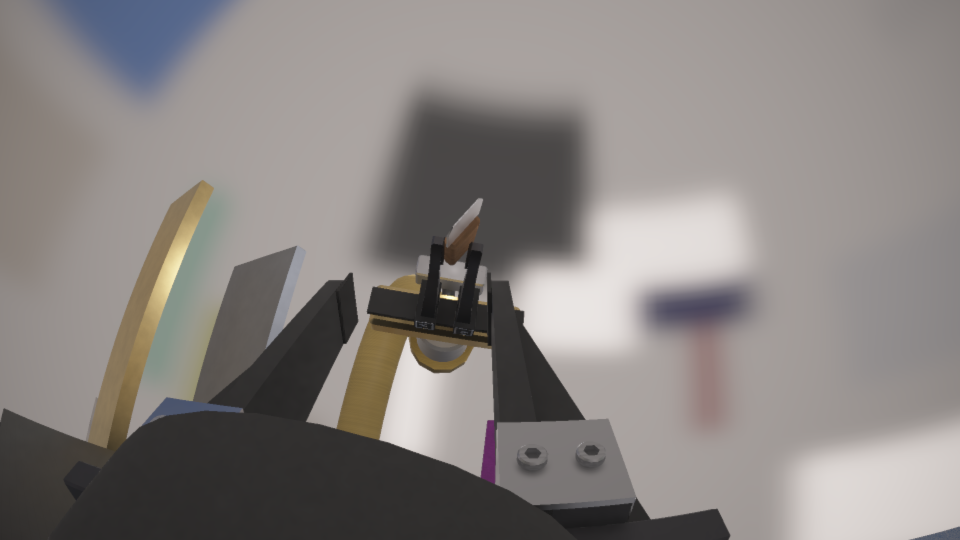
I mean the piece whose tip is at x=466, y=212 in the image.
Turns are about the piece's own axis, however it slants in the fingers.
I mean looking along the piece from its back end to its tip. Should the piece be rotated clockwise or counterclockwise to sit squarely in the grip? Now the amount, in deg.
Clockwise, 32°
